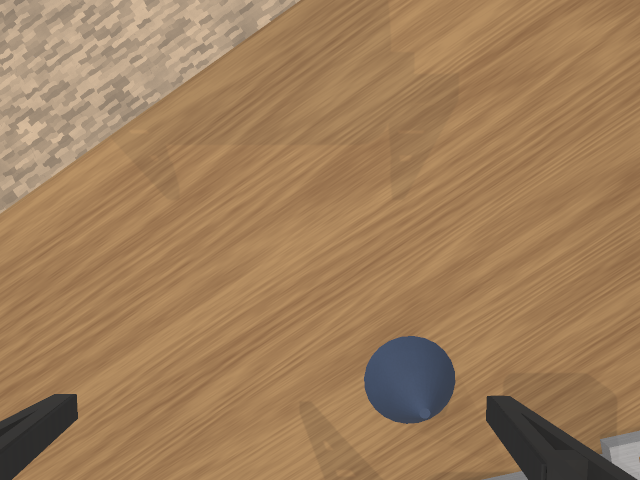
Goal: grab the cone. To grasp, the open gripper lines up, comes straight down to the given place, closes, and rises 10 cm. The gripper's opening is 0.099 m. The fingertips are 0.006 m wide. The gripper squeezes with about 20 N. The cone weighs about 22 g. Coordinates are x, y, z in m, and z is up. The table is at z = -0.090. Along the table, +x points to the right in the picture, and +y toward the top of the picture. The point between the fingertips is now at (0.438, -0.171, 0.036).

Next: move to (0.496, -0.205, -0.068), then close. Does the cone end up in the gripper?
No.

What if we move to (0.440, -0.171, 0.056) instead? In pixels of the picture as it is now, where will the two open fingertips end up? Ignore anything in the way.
(31, 453) and (530, 455)

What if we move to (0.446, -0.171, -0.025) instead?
(184, 330) and (448, 331)
